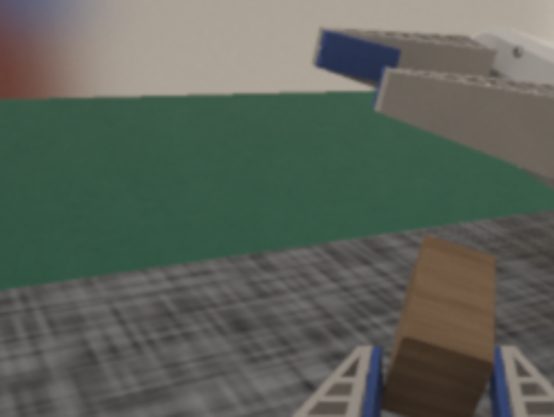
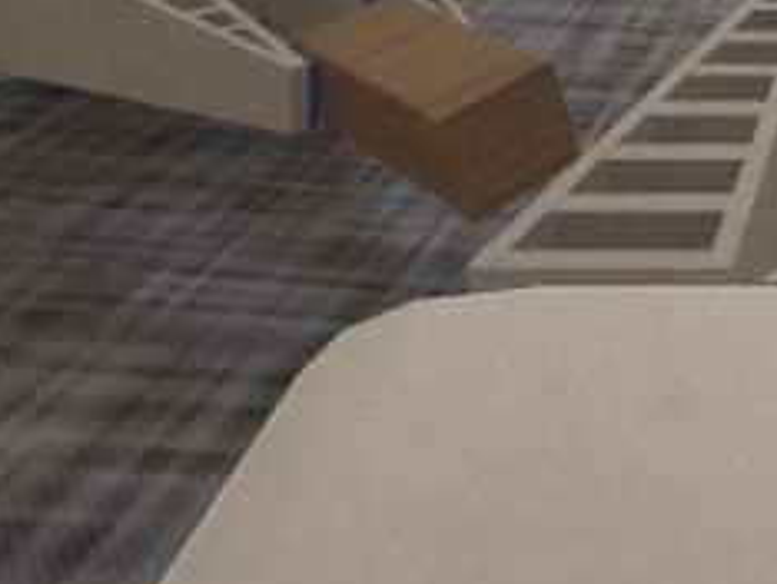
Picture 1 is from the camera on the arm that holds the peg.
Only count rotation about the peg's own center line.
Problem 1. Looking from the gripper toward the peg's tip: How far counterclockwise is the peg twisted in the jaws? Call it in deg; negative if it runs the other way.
-17
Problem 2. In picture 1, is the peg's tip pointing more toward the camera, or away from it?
Away
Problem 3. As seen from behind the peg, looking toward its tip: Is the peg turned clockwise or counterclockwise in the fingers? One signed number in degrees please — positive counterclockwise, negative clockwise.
-17
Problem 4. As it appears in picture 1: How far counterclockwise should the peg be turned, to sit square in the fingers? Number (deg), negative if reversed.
17
